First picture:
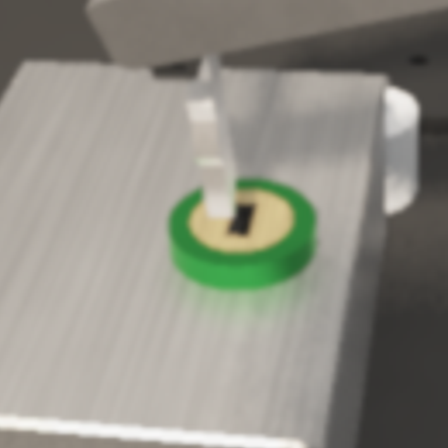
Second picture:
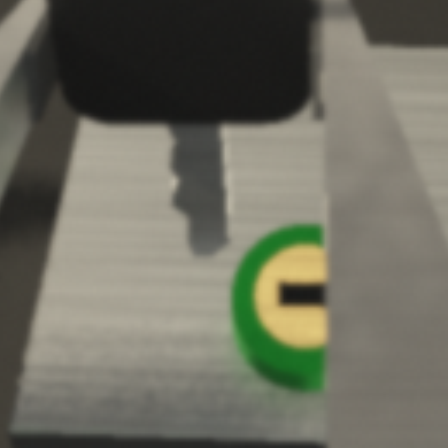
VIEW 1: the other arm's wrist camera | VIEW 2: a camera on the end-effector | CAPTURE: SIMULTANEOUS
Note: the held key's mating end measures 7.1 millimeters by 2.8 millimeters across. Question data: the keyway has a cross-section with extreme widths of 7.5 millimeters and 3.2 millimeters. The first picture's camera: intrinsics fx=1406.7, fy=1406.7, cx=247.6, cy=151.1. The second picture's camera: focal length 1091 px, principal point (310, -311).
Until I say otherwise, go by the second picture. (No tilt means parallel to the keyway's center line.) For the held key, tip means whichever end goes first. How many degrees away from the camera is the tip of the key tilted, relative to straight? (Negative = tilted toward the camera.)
-3°
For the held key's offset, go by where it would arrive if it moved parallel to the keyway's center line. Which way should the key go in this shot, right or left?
It should go right.
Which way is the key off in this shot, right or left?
It's off to the left.
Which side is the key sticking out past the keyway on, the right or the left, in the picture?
left
